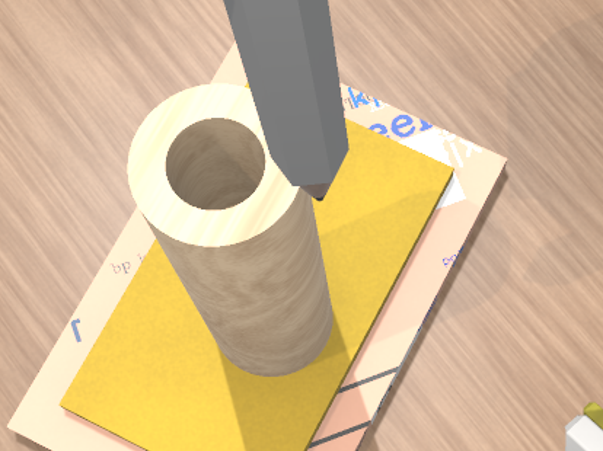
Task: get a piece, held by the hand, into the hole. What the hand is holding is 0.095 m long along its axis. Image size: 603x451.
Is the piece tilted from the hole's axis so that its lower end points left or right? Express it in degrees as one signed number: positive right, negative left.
1.3
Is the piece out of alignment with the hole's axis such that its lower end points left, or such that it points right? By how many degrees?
1.3 deg right
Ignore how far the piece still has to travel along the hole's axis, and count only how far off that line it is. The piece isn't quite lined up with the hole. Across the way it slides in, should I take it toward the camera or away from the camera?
away
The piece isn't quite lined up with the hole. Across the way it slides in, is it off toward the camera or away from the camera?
toward
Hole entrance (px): [215, 163]
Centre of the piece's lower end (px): [319, 198]
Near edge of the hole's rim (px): [227, 208]
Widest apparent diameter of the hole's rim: 101 px
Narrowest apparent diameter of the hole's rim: 91 px
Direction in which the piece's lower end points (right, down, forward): [0.04, 0.21, 0.98]
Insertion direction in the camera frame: [0.02, 0.21, 0.98]
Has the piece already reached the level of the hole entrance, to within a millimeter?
Yes
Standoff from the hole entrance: 0.2 mm
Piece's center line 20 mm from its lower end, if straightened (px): [306, 117]
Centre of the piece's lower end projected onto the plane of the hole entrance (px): [320, 198]
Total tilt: 1.3 deg
